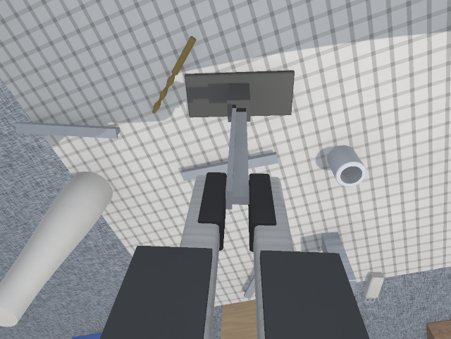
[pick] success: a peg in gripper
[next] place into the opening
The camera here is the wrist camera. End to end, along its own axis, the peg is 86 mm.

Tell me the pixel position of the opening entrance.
(238, 111)
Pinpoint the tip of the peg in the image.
(239, 114)
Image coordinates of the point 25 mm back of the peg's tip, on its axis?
(238, 131)
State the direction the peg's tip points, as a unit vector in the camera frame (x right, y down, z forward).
[0.06, -0.52, 0.85]
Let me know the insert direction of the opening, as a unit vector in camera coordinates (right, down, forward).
[0.06, -0.52, 0.85]
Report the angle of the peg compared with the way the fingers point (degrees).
0
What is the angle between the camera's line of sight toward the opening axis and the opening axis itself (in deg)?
21
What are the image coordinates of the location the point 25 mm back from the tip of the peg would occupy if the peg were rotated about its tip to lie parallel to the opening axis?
(238, 131)
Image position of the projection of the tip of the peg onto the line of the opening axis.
(238, 115)
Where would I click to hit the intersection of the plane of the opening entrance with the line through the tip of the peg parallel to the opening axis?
(239, 110)
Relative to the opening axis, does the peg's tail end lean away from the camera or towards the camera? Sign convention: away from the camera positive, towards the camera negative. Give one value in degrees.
0
